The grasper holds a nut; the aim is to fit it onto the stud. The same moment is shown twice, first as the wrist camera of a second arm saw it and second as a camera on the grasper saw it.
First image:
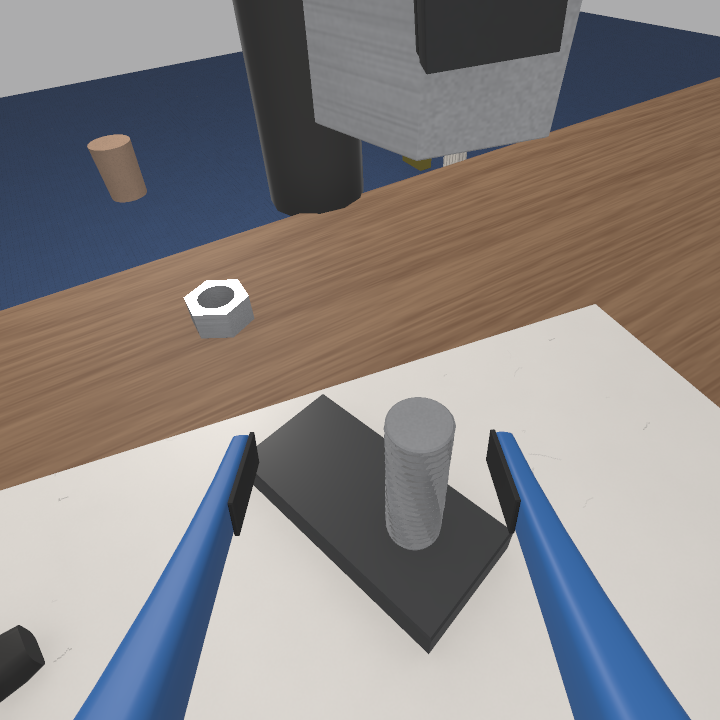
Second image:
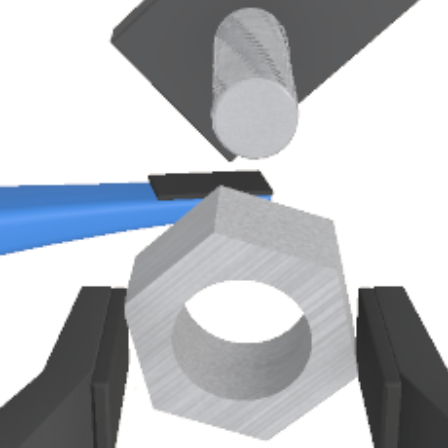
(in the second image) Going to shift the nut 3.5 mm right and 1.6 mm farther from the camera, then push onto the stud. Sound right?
Not yet. Tilt the nut's back end 3 degrees right, pivoting on its leading end. Then make that move, and push it straight on.
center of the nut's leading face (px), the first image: [435, 104]
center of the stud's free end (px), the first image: [419, 422]
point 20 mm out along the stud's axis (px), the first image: [422, 372]
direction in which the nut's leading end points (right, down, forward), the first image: [0.04, 0.67, 0.74]
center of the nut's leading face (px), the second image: [245, 287]
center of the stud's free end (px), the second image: [255, 120]
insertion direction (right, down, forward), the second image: [0.00, -0.48, 0.88]
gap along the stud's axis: 82.0 mm
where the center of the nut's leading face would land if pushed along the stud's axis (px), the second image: [239, 114]
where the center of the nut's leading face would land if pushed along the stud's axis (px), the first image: [416, 433]
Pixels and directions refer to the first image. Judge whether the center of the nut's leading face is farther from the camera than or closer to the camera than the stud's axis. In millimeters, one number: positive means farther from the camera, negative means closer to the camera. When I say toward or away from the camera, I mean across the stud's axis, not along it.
-3.8
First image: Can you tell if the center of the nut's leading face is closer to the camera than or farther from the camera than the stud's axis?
closer
